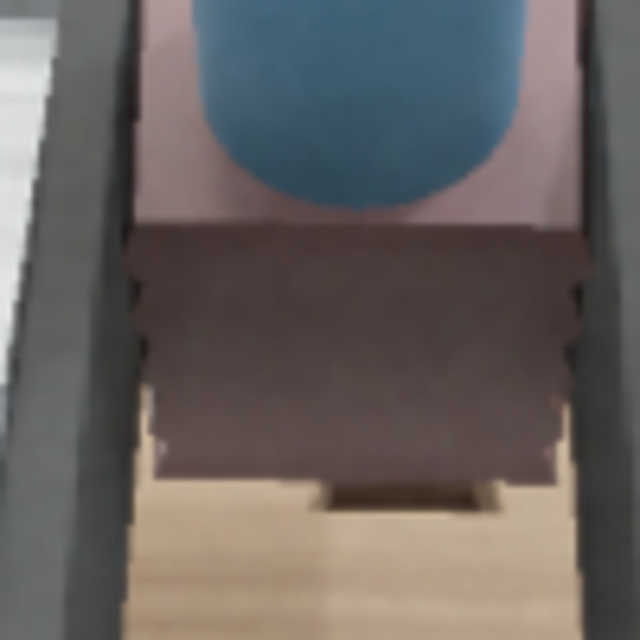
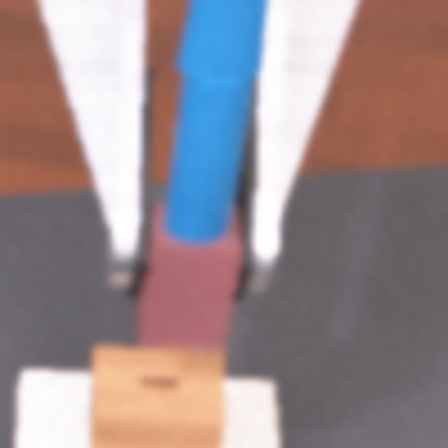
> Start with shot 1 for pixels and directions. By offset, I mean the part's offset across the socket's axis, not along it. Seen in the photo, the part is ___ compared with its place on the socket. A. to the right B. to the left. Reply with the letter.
B

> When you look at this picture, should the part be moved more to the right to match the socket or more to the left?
right
